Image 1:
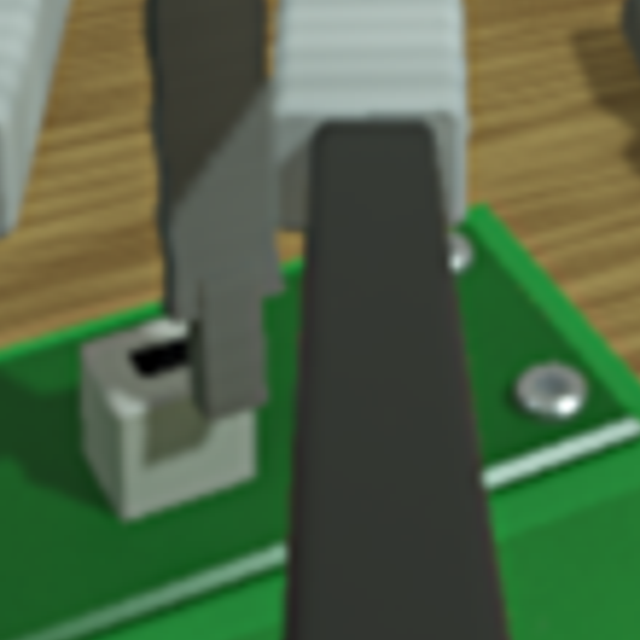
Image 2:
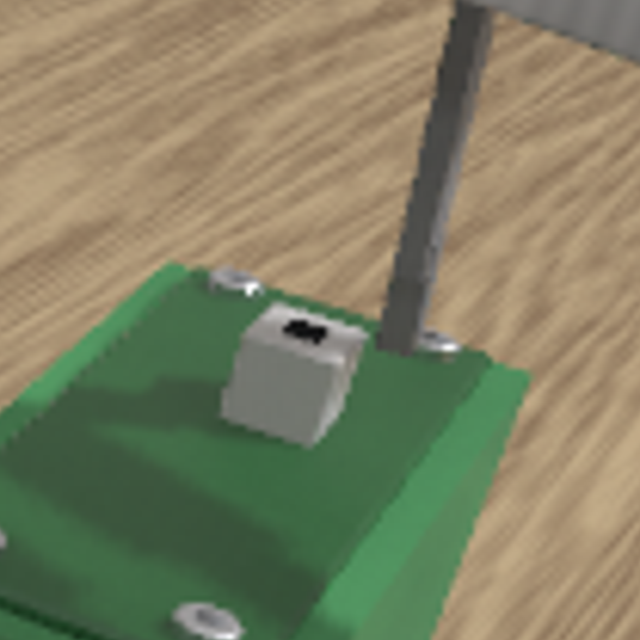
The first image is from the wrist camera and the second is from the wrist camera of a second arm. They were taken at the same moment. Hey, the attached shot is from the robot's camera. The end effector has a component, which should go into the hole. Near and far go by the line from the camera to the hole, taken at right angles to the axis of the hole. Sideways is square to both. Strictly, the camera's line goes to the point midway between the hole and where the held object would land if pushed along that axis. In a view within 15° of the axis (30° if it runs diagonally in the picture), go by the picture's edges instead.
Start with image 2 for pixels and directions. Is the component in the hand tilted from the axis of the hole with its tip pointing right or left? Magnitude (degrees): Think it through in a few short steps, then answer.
Tip at (397, 346)
30 mm back along its center line: (465, 50)
If it were straight, that would be at (499, 57)
The difference has a component of 34.3 px left
At about 12.11 px/mm, that's 34.3 / 12.11 = 2.8 mm
Its top leans asin(2.8 / 30) = 5° that way, so its tip points right
=> Right, 5°

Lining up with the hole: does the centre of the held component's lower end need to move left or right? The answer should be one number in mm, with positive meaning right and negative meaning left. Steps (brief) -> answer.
Tip at (397, 346), hole at (306, 331)
Gap along the axis ≈ 0.5 mm
Pushed straight in, it lands at (395, 350)
Its miss has a component of 90.6 px right
Scale that way ≈ 11.33 px/mm
Offset = 90.6 / 11.33 = 8.0 mm
=> -8.0
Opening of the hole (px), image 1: (165, 356)
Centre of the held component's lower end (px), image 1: (229, 403)
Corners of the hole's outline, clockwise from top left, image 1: (124, 352), (188, 332), (206, 360), (140, 381)
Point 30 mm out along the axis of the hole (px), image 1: (155, 2)
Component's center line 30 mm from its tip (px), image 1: (206, 23)
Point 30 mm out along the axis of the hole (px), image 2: (402, 45)
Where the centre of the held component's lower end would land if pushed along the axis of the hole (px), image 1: (229, 409)
